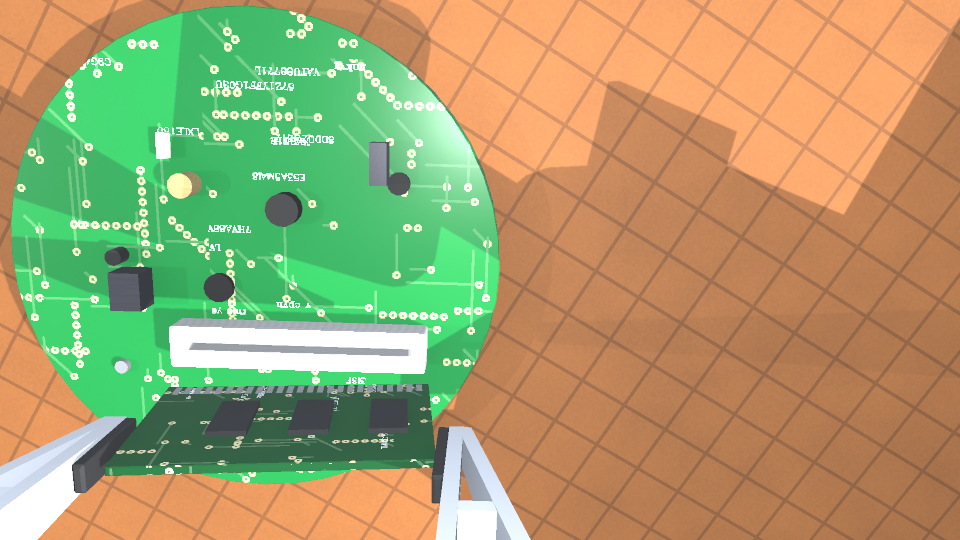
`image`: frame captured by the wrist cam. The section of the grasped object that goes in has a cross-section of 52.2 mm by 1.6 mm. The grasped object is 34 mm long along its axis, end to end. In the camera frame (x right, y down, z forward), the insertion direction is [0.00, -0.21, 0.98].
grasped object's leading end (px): (301, 388)
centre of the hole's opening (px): (297, 350)
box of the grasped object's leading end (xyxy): [172, 383, 425, 394]
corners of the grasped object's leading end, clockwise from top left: (172, 386), (425, 383), (425, 390), (173, 394)
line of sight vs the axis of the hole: 23 degrees
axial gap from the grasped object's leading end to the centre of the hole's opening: 2.38 cm
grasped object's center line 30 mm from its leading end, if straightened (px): (257, 456)
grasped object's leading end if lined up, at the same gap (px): (268, 387)
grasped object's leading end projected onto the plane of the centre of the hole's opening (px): (326, 351)

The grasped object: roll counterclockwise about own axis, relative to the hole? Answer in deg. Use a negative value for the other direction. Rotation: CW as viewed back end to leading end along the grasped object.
0

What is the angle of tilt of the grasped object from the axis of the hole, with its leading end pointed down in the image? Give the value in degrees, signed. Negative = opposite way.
0
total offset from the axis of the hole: 0.68 cm
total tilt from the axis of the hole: 6 degrees
